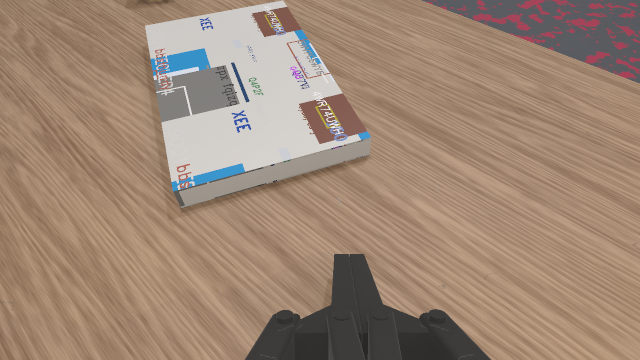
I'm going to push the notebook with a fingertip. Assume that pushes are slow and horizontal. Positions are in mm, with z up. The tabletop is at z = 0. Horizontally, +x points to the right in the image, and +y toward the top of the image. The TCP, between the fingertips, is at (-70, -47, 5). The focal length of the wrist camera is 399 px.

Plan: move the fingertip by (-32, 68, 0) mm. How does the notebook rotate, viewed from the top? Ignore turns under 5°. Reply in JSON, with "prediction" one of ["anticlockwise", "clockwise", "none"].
{"prediction": "none"}
